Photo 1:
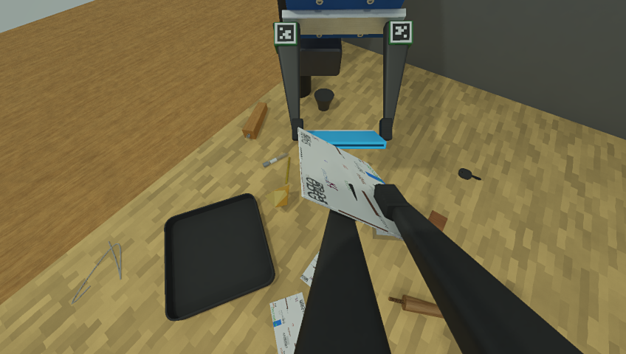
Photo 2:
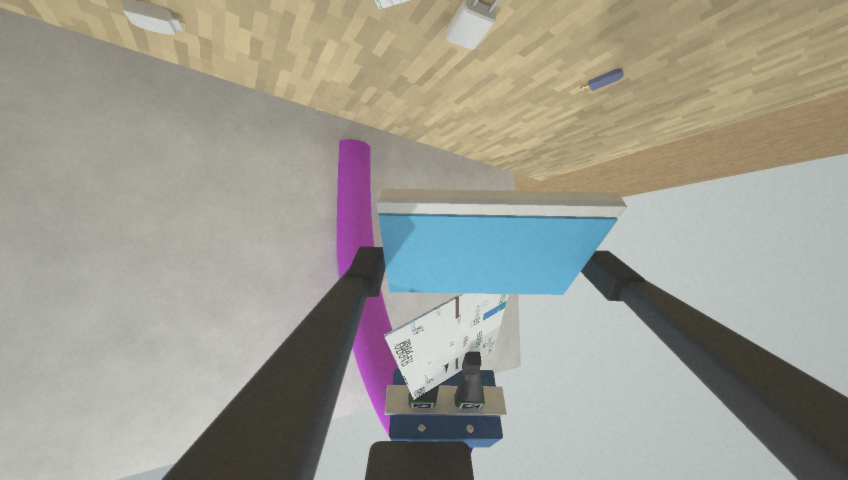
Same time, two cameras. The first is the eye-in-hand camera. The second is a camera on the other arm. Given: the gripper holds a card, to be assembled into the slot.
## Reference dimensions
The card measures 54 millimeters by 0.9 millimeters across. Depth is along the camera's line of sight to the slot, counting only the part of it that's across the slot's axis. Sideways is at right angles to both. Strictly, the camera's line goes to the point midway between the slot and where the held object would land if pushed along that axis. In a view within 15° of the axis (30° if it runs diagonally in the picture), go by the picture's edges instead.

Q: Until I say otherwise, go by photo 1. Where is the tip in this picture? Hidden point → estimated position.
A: (334, 146)
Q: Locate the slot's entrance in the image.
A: (343, 145)
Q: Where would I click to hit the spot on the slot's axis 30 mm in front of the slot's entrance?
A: (349, 160)
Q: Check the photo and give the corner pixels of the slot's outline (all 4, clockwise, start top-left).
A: (304, 144), (382, 144), (382, 146), (305, 146)
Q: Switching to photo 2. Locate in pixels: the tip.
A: (454, 297)
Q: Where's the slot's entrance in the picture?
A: (475, 287)
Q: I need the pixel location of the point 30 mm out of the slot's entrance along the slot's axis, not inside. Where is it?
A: (464, 326)
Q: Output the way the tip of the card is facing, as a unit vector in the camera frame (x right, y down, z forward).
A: [-0.08, -0.66, -0.75]
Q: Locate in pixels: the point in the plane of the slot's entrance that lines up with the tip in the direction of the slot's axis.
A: (455, 289)
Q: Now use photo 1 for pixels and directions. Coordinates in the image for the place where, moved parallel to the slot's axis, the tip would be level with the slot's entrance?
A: (333, 144)
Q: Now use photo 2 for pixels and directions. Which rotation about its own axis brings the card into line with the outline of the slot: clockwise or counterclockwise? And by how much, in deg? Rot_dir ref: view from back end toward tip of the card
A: 29 deg counterclockwise
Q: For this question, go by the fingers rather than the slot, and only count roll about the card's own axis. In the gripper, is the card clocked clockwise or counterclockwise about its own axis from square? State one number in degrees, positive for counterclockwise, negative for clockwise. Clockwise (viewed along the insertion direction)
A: -29
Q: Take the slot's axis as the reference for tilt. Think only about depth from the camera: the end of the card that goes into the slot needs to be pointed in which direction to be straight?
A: Away from the camera
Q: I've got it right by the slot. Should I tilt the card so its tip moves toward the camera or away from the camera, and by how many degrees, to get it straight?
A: Tip away from the camera, 2°
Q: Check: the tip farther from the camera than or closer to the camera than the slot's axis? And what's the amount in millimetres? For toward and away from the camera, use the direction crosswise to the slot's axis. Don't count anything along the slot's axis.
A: 3 mm closer
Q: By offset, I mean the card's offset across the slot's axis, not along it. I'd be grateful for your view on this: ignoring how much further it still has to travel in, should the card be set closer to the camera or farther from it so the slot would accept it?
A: farther
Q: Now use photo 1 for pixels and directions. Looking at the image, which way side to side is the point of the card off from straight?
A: Left
